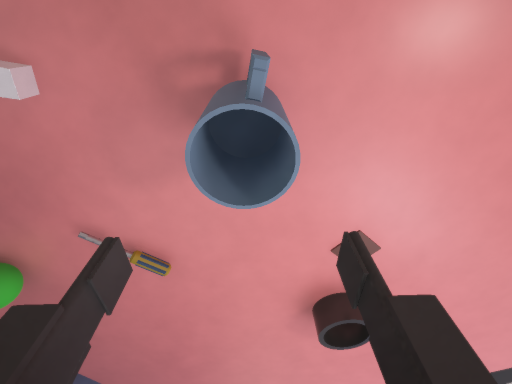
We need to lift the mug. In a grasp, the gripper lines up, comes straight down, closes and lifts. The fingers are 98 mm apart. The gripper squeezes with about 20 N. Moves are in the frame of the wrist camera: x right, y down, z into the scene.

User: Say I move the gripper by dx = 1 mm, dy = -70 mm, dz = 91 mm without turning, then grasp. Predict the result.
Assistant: It's held firmly, and lifts cleanly.

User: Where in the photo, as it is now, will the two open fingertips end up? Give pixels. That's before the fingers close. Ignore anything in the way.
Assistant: (185, 141) and (303, 138)

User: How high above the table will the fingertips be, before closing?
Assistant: 68 mm

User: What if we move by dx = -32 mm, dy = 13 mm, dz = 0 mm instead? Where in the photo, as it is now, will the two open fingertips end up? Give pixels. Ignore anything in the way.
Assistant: (58, 281) and (271, 276)

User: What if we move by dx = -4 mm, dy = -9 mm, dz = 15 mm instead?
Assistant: (134, 228) and (322, 224)

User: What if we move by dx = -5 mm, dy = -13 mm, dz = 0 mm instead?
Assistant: (116, 225) and (329, 220)

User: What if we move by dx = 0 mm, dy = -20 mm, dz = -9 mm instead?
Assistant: (116, 210) and (346, 205)

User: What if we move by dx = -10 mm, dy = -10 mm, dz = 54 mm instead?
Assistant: (154, 219) and (298, 215)

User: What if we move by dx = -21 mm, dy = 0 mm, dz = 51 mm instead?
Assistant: (134, 234) and (281, 231)

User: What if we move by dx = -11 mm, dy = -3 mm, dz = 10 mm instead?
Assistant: (115, 243) and (311, 238)
